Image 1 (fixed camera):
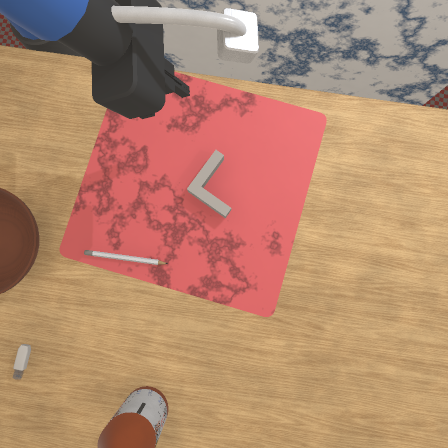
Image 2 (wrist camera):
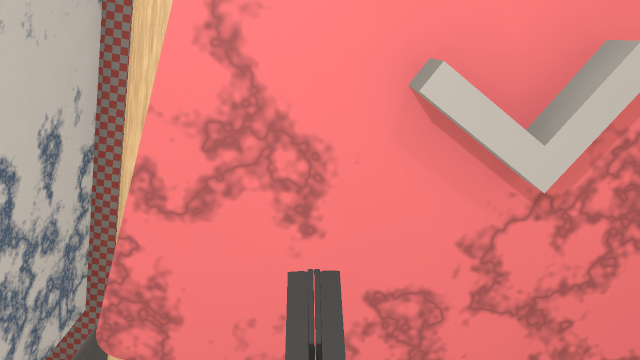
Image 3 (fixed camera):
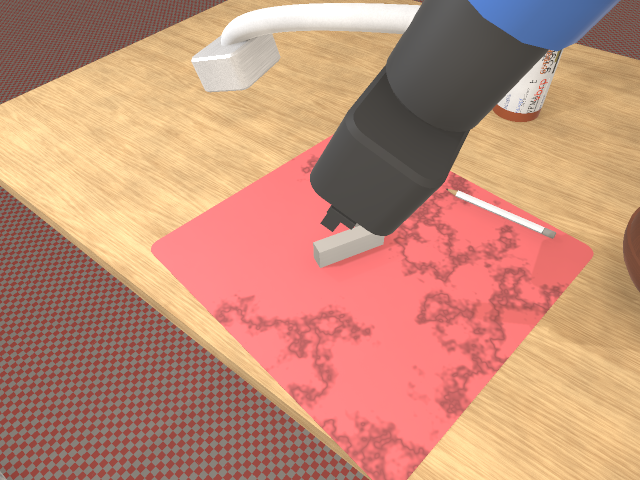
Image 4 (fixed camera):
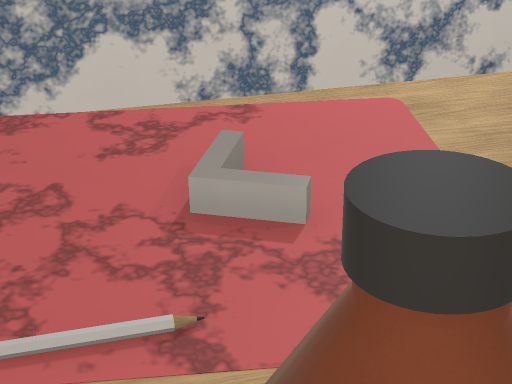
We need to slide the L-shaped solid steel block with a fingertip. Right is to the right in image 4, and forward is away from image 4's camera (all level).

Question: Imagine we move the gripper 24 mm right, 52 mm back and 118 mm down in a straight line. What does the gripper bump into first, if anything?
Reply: Nothing
